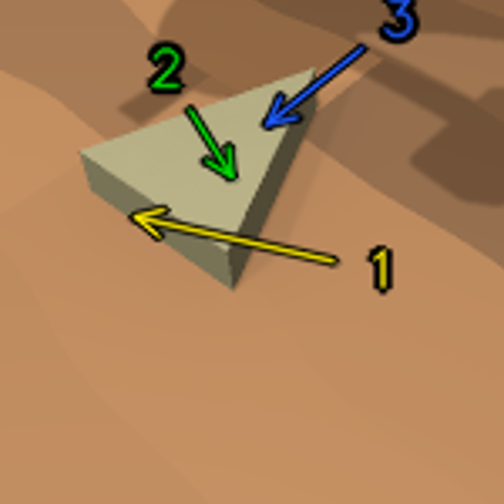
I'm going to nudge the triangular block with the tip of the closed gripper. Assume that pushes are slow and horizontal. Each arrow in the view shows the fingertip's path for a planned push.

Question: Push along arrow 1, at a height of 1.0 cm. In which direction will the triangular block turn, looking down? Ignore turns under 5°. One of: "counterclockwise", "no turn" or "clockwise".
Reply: clockwise
